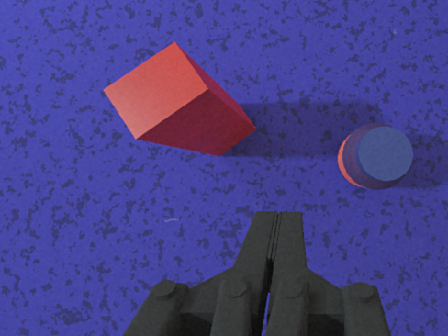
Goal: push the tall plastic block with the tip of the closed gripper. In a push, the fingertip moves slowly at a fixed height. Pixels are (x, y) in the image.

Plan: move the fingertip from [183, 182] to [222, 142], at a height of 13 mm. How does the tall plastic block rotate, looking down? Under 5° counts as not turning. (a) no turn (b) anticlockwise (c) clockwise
b
